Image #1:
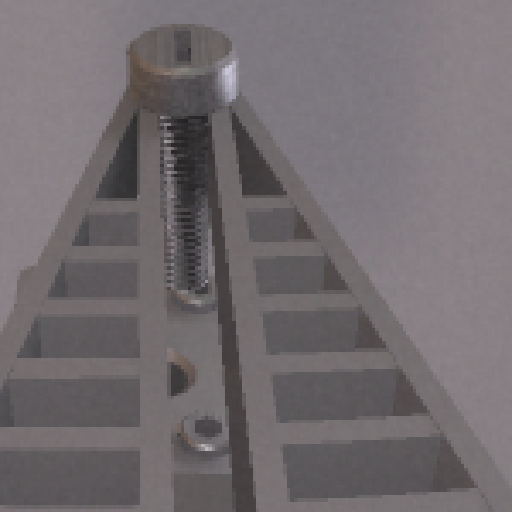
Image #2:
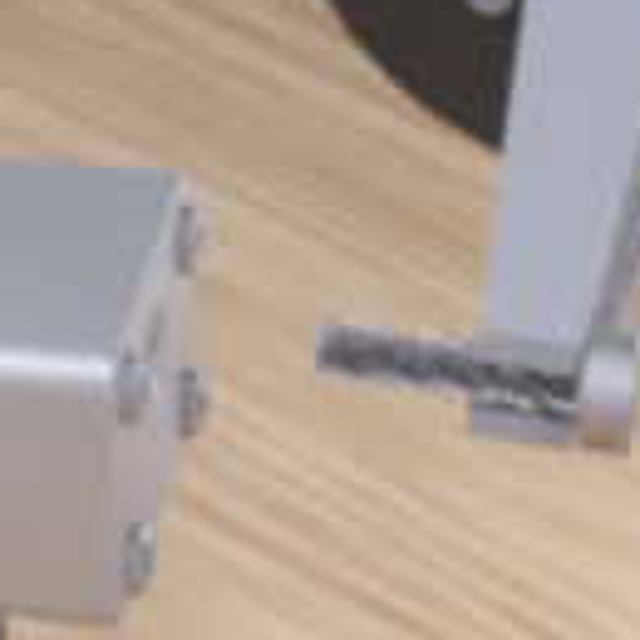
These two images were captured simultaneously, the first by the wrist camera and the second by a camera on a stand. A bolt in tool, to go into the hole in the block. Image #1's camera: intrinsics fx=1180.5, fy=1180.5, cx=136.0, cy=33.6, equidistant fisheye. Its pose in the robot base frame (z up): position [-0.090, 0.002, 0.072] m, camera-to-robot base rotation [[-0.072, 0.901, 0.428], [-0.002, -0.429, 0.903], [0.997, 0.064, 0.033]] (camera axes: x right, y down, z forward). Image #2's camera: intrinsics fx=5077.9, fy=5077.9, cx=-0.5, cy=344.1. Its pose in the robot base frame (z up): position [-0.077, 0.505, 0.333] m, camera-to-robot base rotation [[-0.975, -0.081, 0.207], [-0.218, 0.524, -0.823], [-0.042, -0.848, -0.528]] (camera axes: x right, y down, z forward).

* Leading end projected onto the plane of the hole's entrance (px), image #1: (171, 376)
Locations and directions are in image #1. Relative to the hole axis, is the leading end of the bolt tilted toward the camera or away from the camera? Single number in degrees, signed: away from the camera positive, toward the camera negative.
1
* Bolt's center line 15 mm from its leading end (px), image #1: (182, 168)
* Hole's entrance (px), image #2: (156, 351)
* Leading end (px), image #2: (319, 346)
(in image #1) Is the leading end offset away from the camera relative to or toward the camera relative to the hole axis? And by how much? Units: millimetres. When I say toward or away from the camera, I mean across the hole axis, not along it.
1 mm toward
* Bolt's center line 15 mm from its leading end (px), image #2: (479, 372)
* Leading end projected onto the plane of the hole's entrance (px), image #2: (157, 333)
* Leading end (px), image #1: (182, 278)
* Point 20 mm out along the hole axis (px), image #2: (368, 369)
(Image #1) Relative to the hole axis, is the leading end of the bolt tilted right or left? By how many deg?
5 deg right
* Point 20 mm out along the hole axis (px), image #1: (172, 241)
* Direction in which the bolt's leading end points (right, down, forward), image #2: [-0.98, -0.16, 0.15]
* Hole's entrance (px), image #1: (158, 372)
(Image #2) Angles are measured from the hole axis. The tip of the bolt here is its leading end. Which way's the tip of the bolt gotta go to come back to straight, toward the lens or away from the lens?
Away
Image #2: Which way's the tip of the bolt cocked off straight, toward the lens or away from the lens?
Toward
